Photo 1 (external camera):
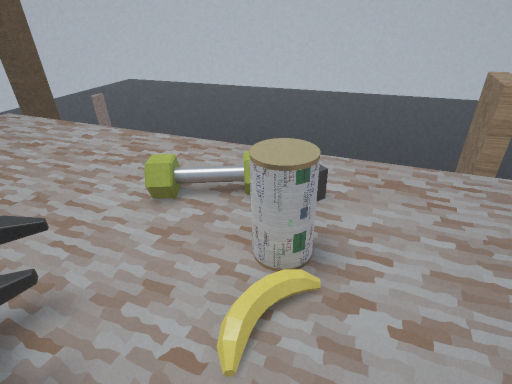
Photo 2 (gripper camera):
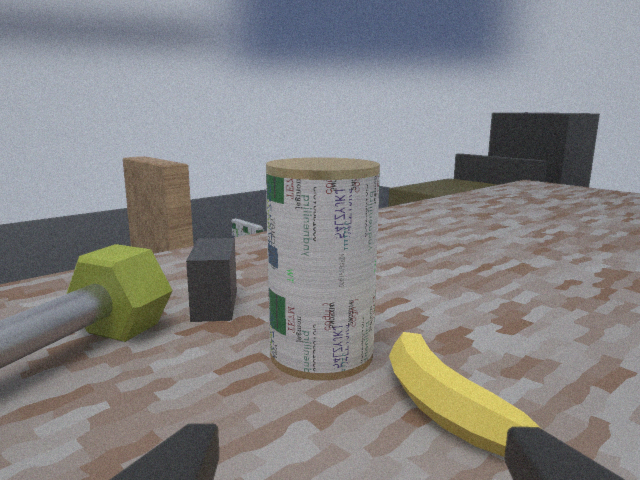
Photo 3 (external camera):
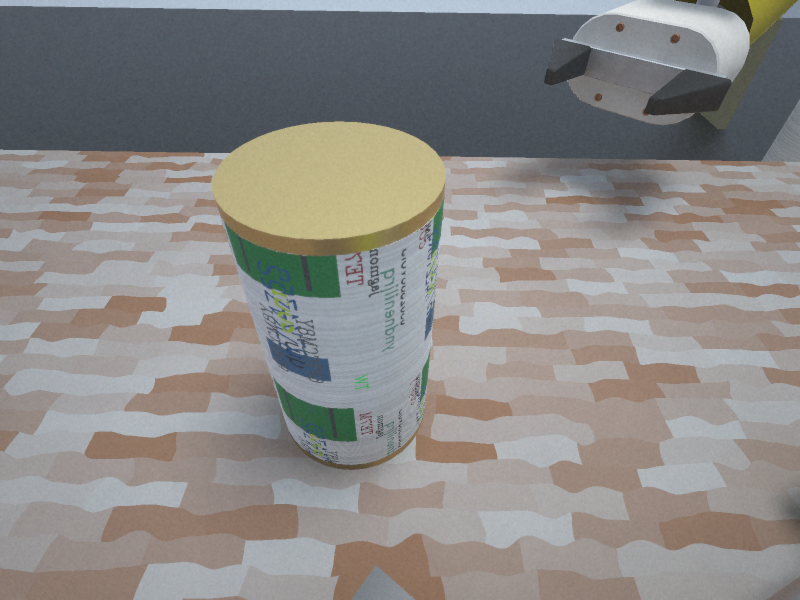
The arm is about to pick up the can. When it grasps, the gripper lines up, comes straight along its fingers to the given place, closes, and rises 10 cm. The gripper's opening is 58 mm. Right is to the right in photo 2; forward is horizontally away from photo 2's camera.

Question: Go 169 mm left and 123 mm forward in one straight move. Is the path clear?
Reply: Yes.
